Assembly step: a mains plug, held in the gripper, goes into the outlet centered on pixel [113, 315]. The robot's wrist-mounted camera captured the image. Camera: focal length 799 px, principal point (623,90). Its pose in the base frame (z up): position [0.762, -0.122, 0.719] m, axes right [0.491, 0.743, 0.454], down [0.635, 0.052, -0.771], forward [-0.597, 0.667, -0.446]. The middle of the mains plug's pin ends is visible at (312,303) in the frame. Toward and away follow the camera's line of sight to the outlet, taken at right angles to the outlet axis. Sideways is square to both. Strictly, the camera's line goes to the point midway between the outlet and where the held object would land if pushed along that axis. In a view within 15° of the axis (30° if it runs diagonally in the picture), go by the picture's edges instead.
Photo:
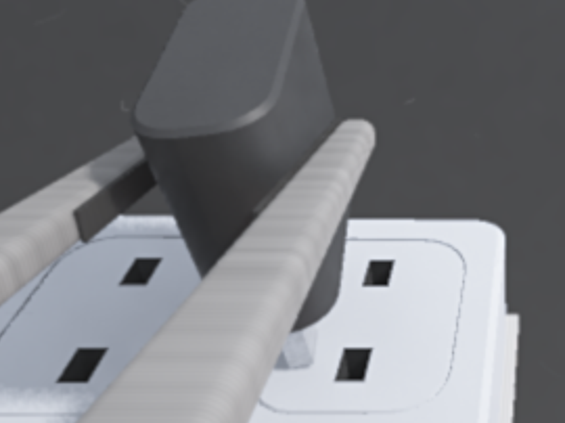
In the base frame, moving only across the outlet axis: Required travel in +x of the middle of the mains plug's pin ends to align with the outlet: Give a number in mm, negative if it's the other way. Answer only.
-14
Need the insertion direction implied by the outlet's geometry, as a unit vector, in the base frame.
[0.19, 0.34, -0.92]
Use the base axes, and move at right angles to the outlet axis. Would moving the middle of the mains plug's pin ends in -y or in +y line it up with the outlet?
-y
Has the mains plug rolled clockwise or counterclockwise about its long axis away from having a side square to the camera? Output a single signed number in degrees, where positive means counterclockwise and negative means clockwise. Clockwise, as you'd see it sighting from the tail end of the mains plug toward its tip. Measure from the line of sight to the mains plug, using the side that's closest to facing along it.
-19.6
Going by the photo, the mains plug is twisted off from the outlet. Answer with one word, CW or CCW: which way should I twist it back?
CW
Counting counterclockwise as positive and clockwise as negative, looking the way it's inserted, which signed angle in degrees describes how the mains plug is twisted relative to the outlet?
7.5°
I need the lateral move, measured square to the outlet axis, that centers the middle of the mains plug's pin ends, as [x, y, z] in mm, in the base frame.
[-13.9, -28.6, -13.4]
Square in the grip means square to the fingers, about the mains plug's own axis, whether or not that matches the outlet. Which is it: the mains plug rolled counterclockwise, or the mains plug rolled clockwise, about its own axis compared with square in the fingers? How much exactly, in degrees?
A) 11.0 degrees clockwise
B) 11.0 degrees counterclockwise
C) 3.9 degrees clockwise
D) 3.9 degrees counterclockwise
B
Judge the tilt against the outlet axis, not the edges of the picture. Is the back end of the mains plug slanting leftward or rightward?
It slants leftward.
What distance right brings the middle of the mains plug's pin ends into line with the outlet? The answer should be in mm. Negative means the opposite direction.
-31
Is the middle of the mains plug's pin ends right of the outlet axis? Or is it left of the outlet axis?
right
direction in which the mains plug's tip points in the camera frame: [0.00, 0.81, 0.58]
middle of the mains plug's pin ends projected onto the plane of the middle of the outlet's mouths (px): (313,307)
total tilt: 5.7 degrees
